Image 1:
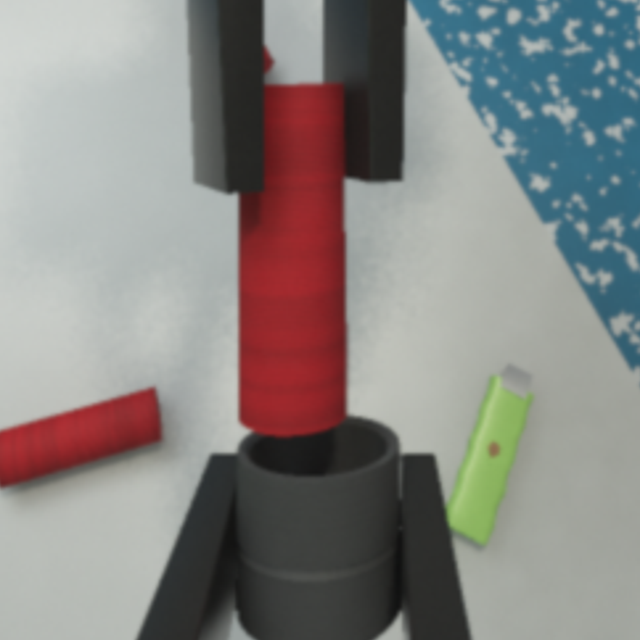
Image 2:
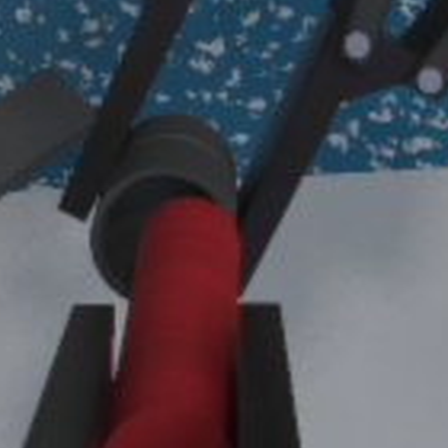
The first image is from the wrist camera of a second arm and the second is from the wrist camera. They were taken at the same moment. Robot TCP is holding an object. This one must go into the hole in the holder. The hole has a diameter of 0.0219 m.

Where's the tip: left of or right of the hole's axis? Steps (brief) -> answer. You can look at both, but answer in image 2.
Tip at [189, 246], hole at [162, 238]
Gap along the axis ≈ 6.0 mm
Pushed straight in, it lands at [191, 227]
Its miss has a component of 26.9 px right
Scale that way ≈ 5.68 px/mm
Offset = 26.9 / 5.68 = 4.7 mm
Answer: Right

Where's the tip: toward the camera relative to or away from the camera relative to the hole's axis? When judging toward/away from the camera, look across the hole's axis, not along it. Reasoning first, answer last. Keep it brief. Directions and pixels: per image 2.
Image 2: tip at [189, 246], hole at [162, 238]
Image 1: tip at [293, 413], hole at [318, 444]
Let g be the gap along the axis, d the offset away from image 2's camera, and s the offset to the right in image 2
s ≈ 4.7 mm
In image 2 it looks 0.7 mm out along the axis: 0.49 g + 0.87 d - 0.02 s = 0.7
In image 1 it looks 4.3 mm out along the axis: 0.93 g + 0.34 d - 0.1 s = 4.3
Solving: g = 6.0 mm, d = -2.5 mm
Answer: Toward

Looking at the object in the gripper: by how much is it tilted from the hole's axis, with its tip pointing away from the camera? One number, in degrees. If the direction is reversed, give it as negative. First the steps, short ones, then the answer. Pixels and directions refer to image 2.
If it were straight, the object would be seen about 29° from end-on
It's seen about 29° from end-on
Its tail end leans 29 - 29 = 0°
Answer: 0
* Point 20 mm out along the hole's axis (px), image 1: [317, 311]
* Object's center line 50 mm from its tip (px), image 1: [291, 87]
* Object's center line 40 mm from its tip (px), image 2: [173, 411]
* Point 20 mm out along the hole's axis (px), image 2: [153, 307]
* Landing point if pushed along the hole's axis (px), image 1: [293, 455]

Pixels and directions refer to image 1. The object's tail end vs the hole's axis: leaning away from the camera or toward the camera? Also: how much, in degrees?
0°
